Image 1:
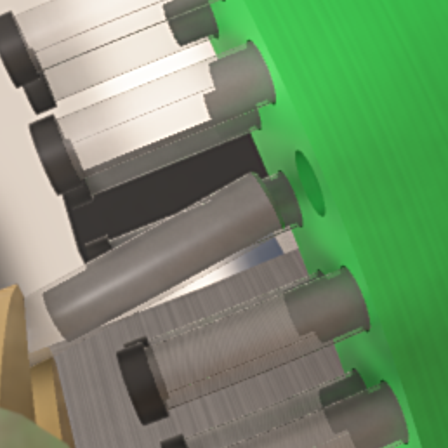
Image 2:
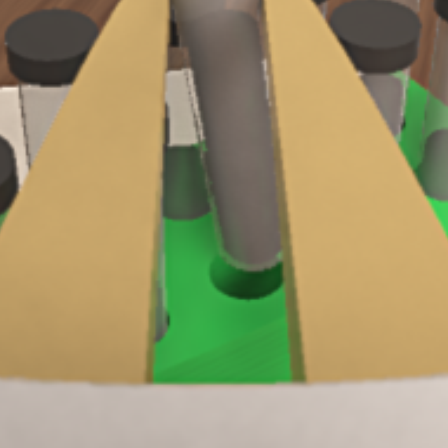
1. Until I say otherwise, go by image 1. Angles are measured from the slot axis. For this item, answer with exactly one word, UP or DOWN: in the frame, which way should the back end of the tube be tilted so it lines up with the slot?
UP
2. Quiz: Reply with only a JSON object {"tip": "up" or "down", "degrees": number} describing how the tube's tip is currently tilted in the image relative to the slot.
{"tip": "up", "degrees": 7}
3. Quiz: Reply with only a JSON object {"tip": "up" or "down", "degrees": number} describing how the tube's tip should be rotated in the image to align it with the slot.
{"tip": "down", "degrees": 7}
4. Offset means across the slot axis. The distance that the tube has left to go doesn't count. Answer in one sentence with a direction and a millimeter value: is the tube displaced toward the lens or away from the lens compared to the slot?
It is displaced 3.0 mm toward the lens.
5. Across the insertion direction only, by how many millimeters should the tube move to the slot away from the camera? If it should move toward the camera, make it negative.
+3.0 mm
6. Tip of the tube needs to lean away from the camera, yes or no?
Yes
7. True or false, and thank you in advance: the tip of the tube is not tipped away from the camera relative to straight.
True
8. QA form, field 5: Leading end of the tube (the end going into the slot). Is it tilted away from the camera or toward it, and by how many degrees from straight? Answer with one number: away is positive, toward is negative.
-3°
